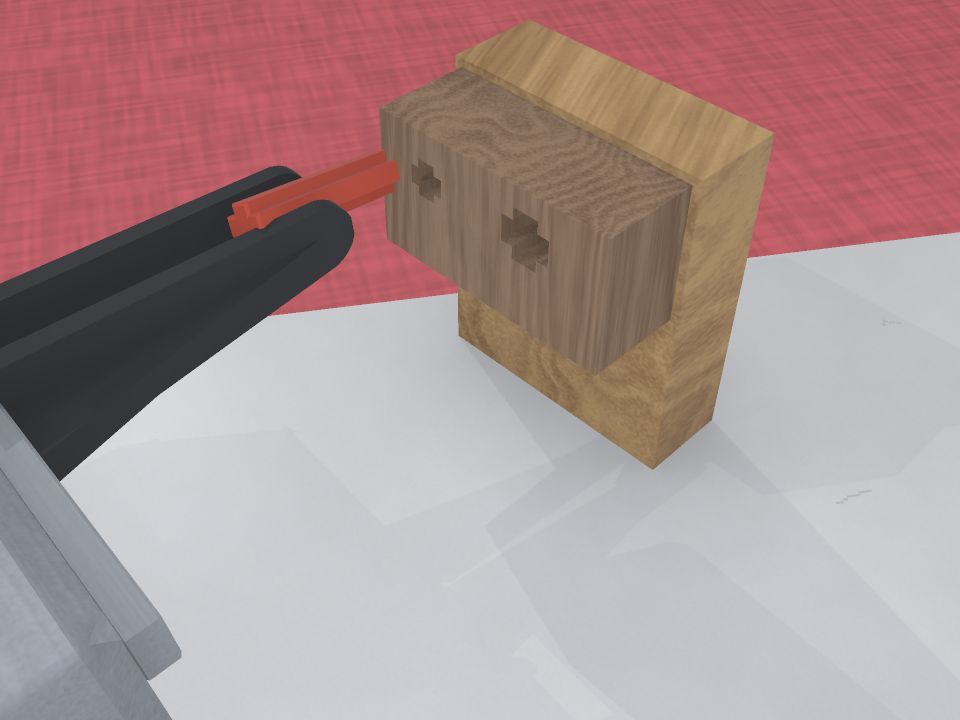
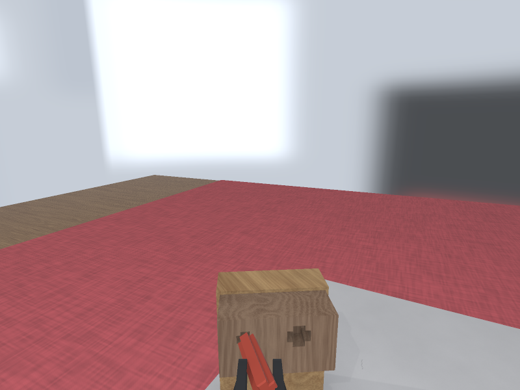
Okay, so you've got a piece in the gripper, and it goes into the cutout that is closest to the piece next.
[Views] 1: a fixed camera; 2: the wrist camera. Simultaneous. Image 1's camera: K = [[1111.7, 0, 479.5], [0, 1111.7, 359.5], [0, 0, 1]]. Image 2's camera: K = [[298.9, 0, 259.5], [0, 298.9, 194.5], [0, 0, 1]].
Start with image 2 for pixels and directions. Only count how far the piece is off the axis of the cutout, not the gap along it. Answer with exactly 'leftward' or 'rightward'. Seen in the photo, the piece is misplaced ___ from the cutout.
rightward

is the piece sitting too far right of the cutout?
yes

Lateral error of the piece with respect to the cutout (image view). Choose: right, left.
Right

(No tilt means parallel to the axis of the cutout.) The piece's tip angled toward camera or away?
away

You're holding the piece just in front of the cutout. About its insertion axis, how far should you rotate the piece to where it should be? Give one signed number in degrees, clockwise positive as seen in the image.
+27°

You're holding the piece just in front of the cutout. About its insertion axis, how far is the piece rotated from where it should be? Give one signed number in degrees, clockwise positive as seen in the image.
-27°

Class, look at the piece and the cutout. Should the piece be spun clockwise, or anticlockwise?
clockwise

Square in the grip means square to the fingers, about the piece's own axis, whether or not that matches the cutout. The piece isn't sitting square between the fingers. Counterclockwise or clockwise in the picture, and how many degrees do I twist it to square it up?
Clockwise, 29°

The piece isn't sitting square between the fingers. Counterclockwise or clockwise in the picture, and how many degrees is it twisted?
Counterclockwise, 29°

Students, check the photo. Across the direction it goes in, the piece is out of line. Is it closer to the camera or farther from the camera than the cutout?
Closer

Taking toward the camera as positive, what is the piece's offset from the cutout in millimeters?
9 mm

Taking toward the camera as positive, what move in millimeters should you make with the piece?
-9 mm

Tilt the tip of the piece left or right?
Right
